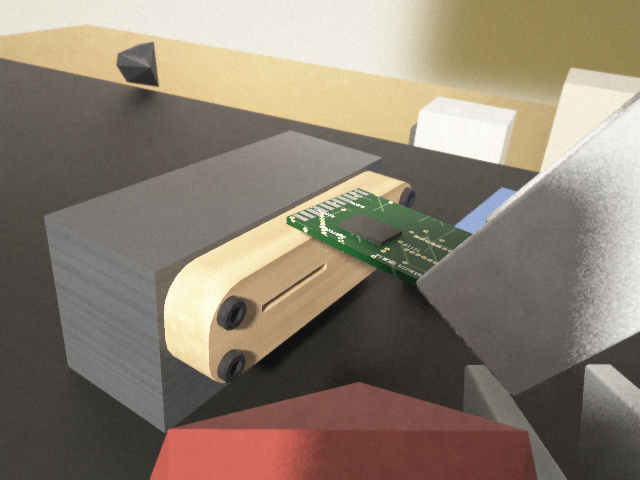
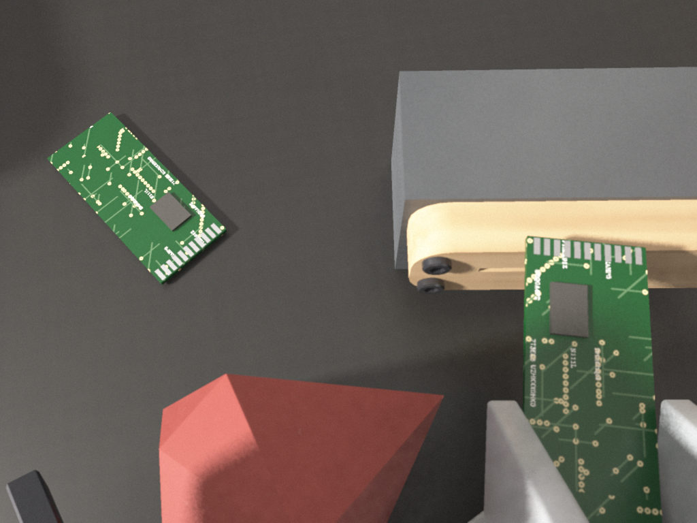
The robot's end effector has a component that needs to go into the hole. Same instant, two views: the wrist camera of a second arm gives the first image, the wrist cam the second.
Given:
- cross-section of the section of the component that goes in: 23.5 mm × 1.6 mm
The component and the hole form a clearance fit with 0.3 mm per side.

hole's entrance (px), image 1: (296, 286)
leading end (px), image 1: (323, 204)
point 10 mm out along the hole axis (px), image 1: (333, 303)
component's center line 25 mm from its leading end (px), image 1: (421, 247)
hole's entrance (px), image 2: (531, 269)
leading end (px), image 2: (584, 242)
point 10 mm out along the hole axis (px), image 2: (536, 311)
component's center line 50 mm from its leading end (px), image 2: (590, 504)
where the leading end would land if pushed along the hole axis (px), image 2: (583, 235)
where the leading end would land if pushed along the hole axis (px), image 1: (318, 202)
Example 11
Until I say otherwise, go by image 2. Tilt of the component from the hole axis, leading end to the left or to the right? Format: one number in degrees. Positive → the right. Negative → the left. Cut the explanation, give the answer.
7
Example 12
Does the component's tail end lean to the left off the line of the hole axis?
yes
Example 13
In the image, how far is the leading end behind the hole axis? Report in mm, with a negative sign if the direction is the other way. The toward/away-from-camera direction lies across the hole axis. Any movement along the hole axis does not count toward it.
-16
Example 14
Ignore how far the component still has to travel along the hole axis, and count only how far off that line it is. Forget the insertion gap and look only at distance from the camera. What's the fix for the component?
Move it away from the camera.
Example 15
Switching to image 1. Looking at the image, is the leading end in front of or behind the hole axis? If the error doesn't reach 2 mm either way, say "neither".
in front
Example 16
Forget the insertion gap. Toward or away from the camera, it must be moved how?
Away from the camera
